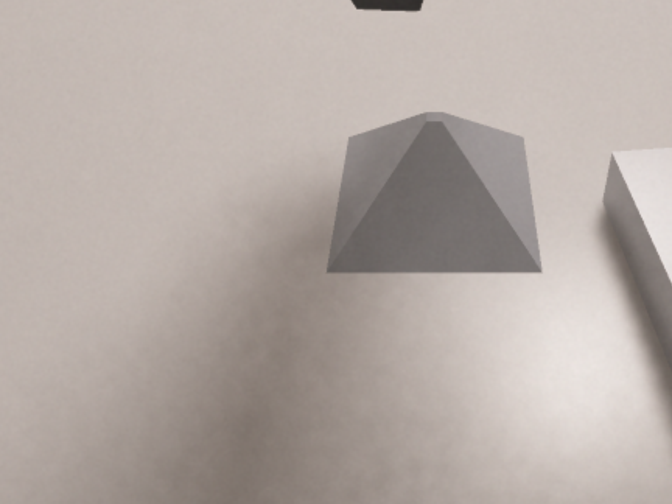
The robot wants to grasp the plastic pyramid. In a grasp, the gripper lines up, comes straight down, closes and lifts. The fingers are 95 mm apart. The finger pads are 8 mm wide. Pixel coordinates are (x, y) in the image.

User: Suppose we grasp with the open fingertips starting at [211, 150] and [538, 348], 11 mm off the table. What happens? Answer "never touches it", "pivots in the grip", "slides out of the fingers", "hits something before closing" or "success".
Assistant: never touches it
